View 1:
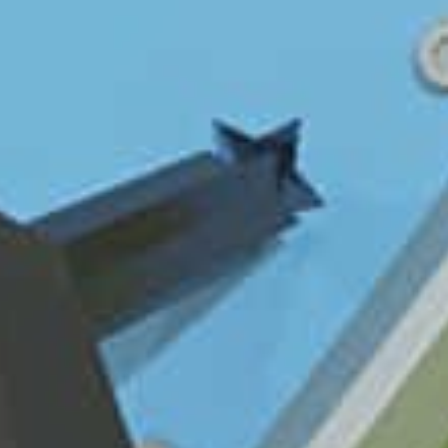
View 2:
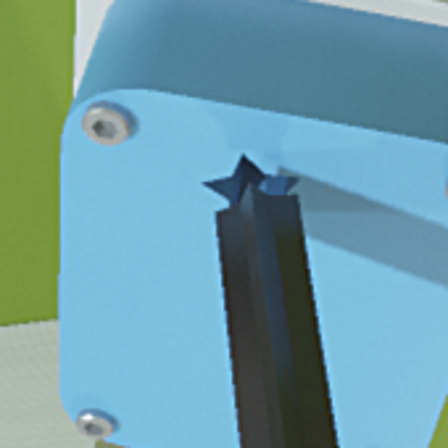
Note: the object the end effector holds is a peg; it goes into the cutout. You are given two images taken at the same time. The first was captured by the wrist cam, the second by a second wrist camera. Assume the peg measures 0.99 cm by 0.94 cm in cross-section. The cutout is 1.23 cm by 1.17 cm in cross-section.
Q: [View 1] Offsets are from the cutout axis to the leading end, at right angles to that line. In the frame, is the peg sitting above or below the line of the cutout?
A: Below
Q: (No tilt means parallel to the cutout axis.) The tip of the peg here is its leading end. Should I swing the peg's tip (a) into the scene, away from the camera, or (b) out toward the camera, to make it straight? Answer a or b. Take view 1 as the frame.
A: a
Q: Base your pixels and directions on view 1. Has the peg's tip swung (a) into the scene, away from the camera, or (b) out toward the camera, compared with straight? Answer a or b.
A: b
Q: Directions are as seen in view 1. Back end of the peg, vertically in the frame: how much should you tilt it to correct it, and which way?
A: 12°, up
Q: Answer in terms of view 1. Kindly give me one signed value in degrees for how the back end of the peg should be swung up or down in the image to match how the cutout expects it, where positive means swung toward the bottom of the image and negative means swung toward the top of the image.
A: -12°
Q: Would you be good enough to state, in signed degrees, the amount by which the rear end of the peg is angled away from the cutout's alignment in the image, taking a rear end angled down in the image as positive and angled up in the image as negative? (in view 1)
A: +12°
